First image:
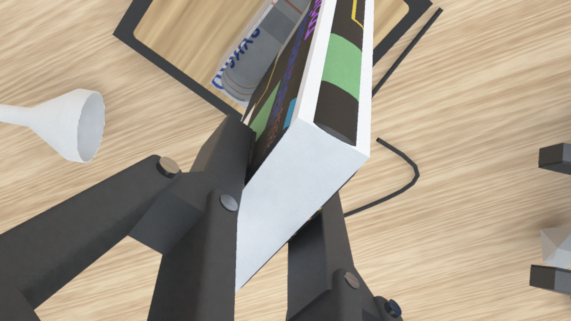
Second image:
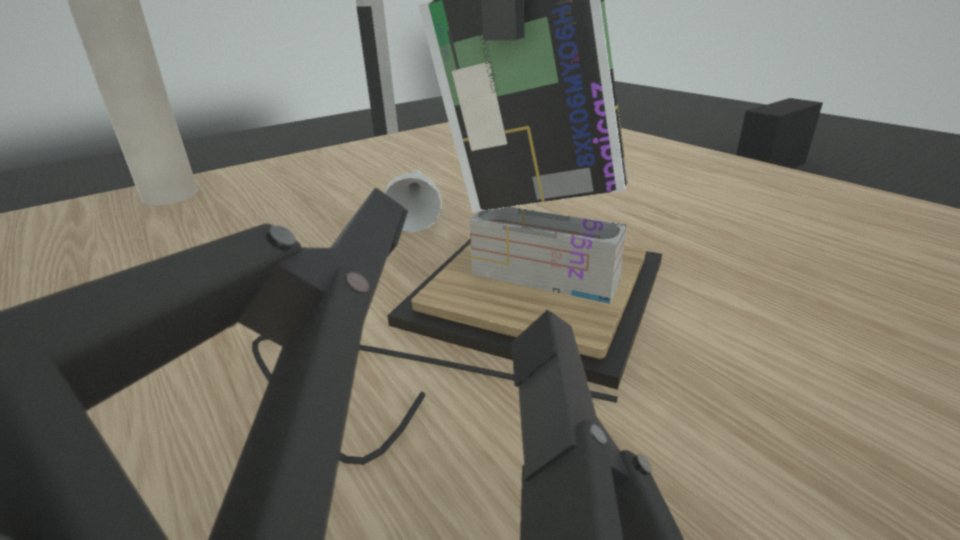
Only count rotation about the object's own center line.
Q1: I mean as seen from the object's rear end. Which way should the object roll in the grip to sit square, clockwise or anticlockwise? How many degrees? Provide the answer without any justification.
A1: clockwise, 9°
